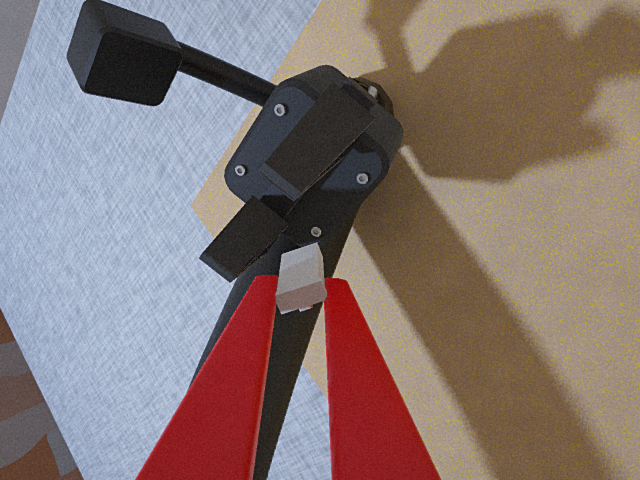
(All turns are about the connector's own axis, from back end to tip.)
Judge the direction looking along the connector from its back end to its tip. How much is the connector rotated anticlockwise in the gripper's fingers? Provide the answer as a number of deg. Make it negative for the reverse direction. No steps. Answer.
23
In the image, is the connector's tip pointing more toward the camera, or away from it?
Away
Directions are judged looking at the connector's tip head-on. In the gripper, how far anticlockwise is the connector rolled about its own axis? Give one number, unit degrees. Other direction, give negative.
-23
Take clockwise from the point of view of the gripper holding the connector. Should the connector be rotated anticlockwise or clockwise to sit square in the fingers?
Clockwise
